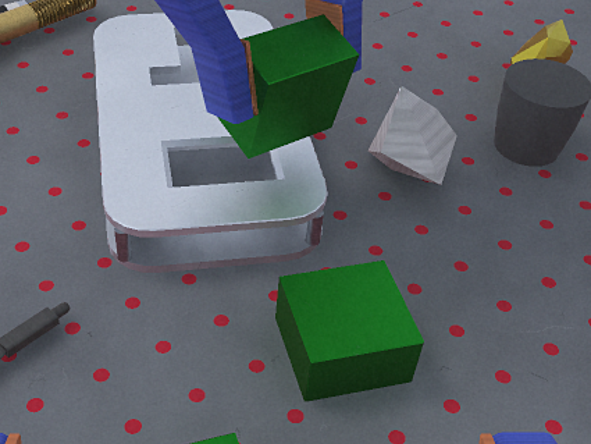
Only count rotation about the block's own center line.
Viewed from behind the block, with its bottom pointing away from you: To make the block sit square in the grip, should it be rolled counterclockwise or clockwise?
Counterclockwise
